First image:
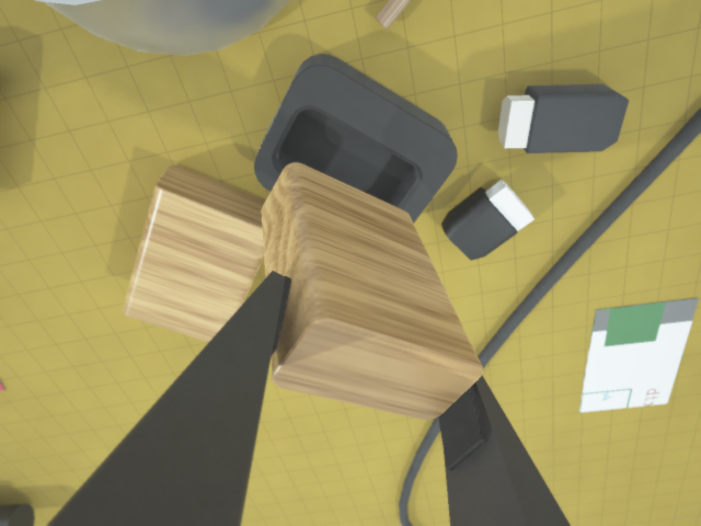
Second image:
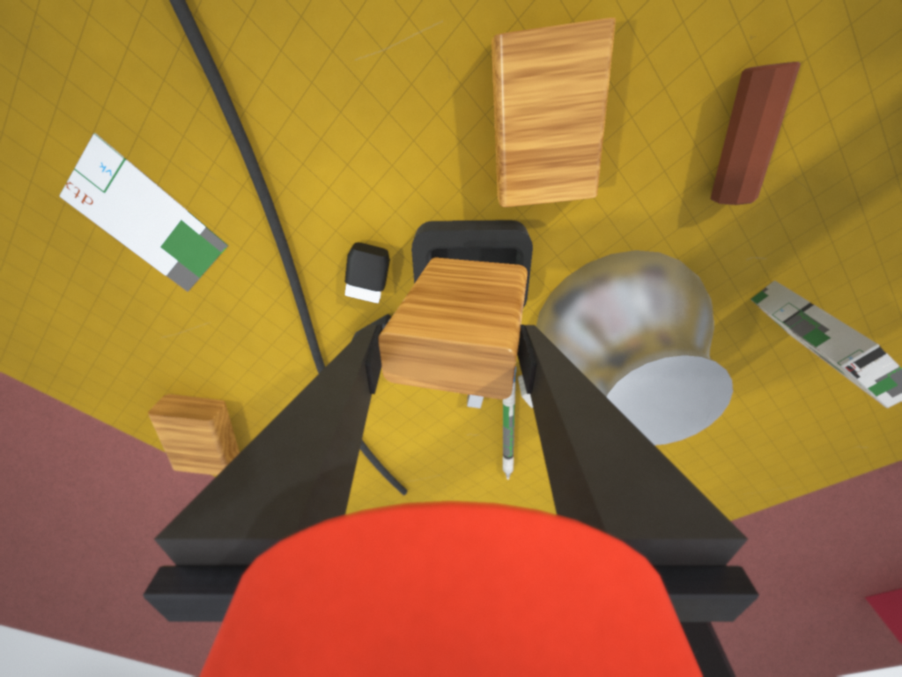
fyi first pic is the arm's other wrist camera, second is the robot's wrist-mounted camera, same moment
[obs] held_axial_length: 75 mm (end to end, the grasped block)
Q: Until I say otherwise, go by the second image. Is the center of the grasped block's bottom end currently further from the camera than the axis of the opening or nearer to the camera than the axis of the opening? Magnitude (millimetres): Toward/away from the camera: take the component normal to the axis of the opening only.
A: nearer, 6 mm
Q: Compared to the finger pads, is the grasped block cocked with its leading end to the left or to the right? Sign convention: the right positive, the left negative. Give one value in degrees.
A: 13
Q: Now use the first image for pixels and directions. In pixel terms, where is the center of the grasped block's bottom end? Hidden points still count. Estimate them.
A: (338, 215)
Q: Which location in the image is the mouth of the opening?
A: (347, 168)
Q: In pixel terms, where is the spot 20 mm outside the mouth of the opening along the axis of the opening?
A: (347, 189)
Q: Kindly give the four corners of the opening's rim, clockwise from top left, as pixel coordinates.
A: (303, 104), (423, 172), (386, 224), (271, 164)
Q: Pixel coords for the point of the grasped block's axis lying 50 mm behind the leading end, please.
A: (364, 309)
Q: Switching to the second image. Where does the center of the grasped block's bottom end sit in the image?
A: (476, 282)
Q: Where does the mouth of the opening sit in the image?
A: (474, 271)
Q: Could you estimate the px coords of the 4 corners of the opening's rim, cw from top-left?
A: (428, 249), (521, 249), (517, 291), (430, 291)
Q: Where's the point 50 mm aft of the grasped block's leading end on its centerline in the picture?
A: (457, 332)
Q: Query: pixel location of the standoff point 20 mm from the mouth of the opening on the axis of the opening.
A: (475, 285)
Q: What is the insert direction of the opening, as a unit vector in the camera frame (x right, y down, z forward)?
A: [0.03, -0.56, 0.83]
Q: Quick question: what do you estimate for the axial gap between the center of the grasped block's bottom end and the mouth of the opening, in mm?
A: 30 mm
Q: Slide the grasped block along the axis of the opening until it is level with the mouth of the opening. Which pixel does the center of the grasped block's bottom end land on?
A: (475, 261)
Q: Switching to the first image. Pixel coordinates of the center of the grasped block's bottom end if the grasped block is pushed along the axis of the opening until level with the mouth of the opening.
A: (339, 180)
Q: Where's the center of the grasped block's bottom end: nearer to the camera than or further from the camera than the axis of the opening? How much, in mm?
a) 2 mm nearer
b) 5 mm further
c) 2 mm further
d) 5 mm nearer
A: b
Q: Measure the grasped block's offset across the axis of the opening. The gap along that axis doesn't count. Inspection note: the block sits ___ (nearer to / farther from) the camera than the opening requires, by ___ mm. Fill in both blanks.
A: Farther from, 5 mm
